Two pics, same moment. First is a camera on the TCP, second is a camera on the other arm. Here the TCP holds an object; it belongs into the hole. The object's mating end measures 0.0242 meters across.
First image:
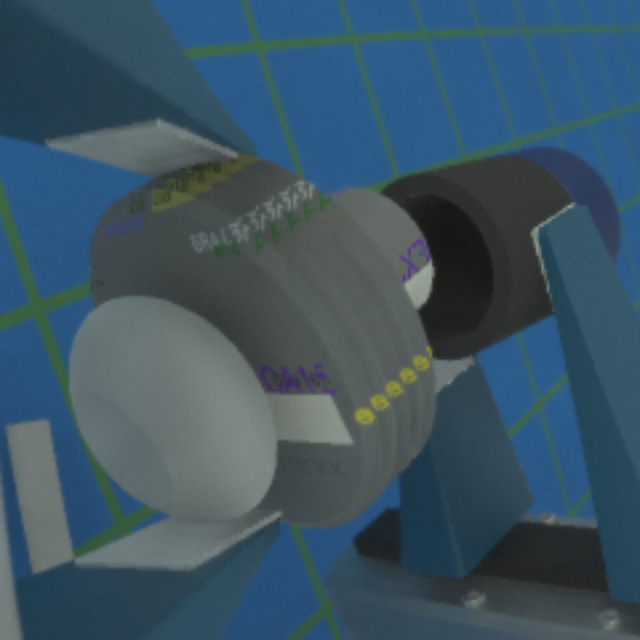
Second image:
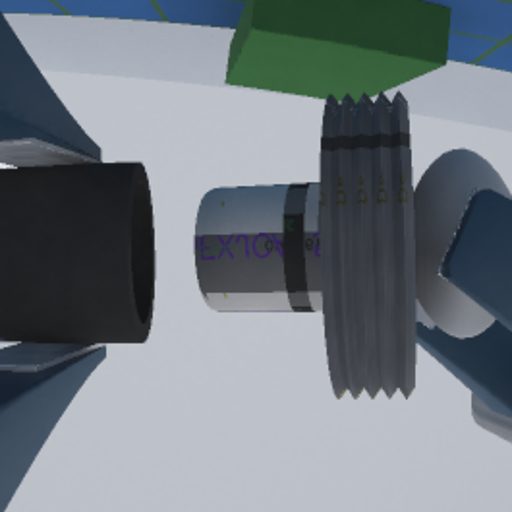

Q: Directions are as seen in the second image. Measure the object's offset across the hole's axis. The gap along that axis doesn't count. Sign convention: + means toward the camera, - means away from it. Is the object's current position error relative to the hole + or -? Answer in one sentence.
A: The error is -.
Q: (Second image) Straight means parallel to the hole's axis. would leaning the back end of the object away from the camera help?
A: yes
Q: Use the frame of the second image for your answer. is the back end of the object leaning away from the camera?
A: no
